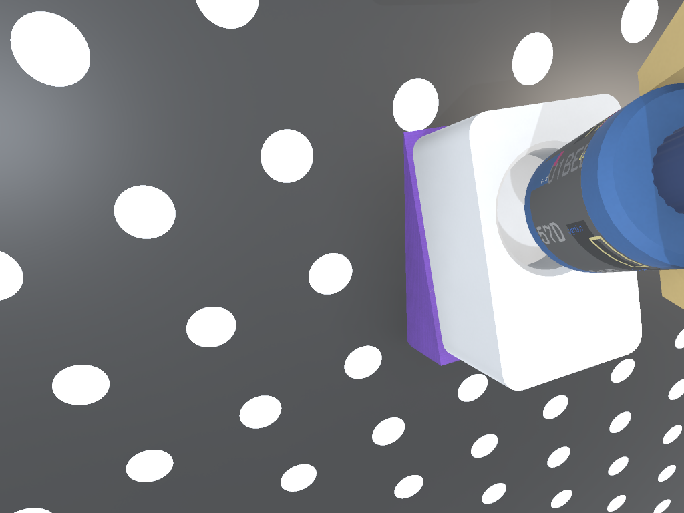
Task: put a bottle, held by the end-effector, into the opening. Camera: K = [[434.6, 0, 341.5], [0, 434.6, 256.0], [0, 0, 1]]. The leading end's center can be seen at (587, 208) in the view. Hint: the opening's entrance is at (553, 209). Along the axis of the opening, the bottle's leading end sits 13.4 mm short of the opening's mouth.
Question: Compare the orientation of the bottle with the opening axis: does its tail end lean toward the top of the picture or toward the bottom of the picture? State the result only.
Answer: Up
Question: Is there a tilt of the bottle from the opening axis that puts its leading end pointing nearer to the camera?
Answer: No
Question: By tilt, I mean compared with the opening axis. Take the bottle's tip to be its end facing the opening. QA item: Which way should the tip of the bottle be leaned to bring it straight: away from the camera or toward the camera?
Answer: The tip should be leaned 17° toward the camera.
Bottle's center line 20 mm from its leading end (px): (628, 194)
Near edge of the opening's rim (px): (501, 210)
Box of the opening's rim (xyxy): [501, 146, 602, 270]
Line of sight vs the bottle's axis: 29 degrees
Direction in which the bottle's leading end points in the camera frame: [0.03, 0.06, 1.00]
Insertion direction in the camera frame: [-0.27, -0.08, 0.96]
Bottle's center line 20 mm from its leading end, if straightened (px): (650, 206)
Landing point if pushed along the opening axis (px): (553, 209)
